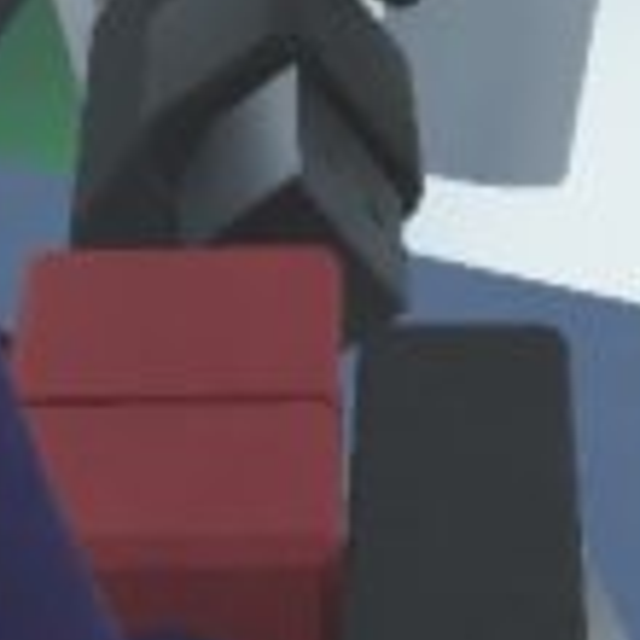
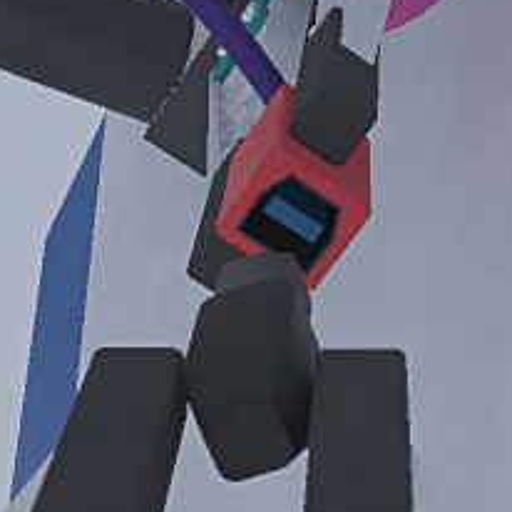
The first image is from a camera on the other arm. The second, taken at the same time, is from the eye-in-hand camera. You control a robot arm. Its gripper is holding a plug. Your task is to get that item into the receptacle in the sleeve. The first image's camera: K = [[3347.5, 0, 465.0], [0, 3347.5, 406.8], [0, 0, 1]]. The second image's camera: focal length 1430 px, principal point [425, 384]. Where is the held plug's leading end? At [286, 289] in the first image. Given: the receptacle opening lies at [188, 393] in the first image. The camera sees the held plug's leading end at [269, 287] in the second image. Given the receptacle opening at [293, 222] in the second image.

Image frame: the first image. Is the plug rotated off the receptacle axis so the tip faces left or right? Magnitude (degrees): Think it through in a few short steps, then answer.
Tip at [286, 289]
30 mm back along its center line: [280, 26]
If it were straight, that would be at [292, 39]
The difference has a component of 12.6 px left
At about 19.96 px/mm, that's 12.6 / 19.96 = 0.6 mm
Its back end leans asin(0.6 / 30) = 1° that way, so its tip points right
=> 1° right
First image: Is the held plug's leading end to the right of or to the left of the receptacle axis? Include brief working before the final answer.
Tip at [286, 289], receptacle at [188, 393]
Gap along the axis ≈ 9.8 mm
Pushed straight in, it lands at [284, 393]
Its miss has a component of 96.0 px right
Scale that way ≈ 25.31 px/mm
Offset = 96.0 / 25.31 = 3.8 mm
=> Right
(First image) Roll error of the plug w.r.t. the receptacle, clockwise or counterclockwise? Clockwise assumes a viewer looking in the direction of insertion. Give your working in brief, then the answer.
Across its tip, its midline runs from [218, 336] to [356, 242]
Matched to the receptacle, that would run from [200, 291] to [373, 287]
So it's rolled about 36° clockwise
=> Clockwise
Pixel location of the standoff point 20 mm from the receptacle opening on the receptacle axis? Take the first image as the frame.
[204, 195]
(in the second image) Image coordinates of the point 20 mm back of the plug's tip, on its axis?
[255, 373]
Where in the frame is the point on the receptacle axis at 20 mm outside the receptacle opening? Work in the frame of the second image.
[285, 301]
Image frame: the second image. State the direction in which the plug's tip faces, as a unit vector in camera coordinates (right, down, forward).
[-0.03, -0.45, 0.89]
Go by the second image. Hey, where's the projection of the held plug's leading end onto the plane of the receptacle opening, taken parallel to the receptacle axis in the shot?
[274, 249]
